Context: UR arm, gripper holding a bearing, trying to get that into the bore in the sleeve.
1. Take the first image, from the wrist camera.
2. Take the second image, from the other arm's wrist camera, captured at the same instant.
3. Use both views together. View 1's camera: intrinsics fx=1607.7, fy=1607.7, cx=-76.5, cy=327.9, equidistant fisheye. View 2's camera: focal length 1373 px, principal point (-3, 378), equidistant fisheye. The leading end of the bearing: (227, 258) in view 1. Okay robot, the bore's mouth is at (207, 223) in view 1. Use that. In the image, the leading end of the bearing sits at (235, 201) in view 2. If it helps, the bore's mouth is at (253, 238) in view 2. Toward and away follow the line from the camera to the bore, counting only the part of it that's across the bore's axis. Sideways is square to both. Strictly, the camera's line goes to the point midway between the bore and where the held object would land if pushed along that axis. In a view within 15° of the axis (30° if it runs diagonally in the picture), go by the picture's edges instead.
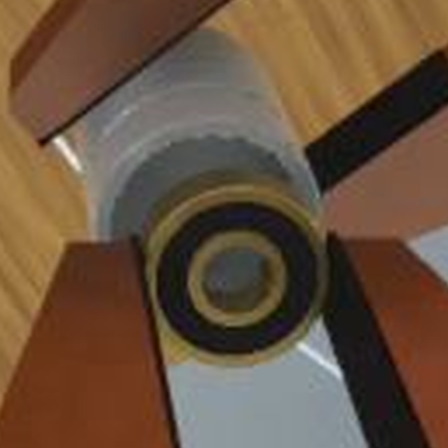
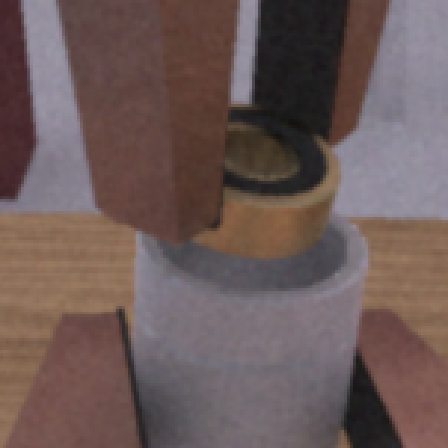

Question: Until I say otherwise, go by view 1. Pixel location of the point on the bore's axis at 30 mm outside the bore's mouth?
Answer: (261, 408)
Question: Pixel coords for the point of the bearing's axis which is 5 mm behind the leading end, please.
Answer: (236, 277)
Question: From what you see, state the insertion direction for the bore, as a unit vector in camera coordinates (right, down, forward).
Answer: [0.01, -0.53, 0.84]
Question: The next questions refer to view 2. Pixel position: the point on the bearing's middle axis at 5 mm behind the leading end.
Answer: (247, 156)
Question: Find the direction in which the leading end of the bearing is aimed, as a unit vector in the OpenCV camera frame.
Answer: [-0.12, 0.74, 0.66]
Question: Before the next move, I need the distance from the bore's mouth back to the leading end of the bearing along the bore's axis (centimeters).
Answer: 0.4
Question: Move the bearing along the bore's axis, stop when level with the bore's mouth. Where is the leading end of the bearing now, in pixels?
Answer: (232, 239)
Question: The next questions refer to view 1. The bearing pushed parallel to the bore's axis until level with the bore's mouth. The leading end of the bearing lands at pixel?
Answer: (221, 236)
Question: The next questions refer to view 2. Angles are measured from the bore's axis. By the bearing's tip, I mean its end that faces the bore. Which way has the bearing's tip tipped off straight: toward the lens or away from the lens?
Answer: Away from the lens, by 5°.
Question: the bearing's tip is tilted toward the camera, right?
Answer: no
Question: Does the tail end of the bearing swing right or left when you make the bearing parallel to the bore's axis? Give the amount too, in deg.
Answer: 9 degrees left
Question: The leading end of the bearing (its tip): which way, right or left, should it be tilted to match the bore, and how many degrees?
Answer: Right, 9°
